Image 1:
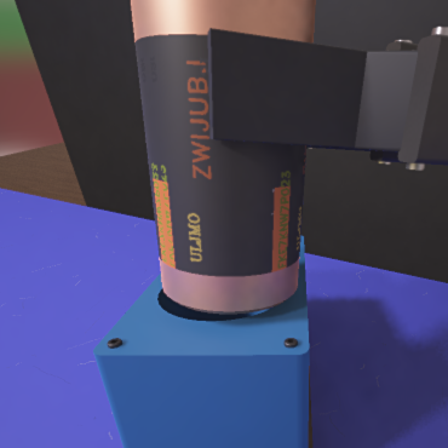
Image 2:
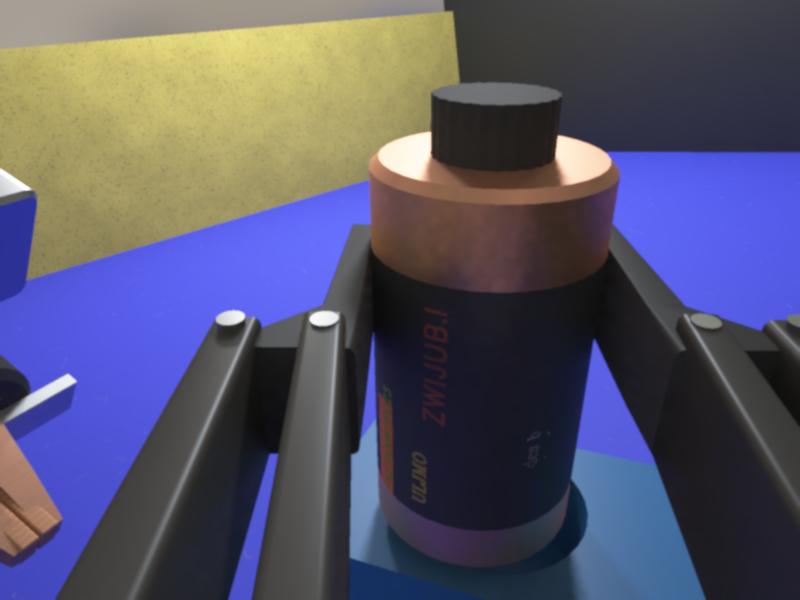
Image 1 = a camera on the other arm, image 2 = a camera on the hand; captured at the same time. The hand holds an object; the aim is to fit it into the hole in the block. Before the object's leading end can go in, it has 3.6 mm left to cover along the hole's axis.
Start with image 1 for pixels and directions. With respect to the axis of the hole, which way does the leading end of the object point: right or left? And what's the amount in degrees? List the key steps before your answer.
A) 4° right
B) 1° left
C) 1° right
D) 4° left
Leading end at (232, 286)
50 mm back along its center line: (229, 144)
If it were straight, that would be at (218, 144)
The difference has a component of 10.6 px right
At about 3.13 px/mm, that's 10.6 / 3.13 = 3.4 mm
Its back end leans asin(3.4 / 50) = 4° that way, so its leading end points left
Answer: D
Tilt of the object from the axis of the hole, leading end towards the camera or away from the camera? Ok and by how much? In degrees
0°
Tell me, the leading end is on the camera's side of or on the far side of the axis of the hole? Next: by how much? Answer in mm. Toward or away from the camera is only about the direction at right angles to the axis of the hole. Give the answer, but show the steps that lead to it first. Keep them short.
Image 1: leading end at (232, 286), hole at (225, 289)
Image 2: leading end at (470, 494), hole at (491, 499)
Let g be the gap along the axis, d the offset away from image 1's camera, and s the offset to the right in image 1
s ≈ 2.8 mm
In image 1 it looks 0.9 mm out along the axis: 0.91 g + 0.41 d = 0.9
In image 2 it looks -5.8 mm across the axis (right is positive): 1.0 d + 0.02 s = -5.8
Solving: g = 3.6 mm, d = -5.9 mm
Answer: 5.9 mm to the camera's side
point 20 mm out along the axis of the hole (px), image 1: (220, 240)
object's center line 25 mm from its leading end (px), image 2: (475, 421)
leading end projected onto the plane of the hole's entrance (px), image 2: (469, 504)
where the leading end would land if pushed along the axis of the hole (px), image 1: (232, 294)
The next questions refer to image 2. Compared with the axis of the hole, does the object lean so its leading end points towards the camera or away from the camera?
away
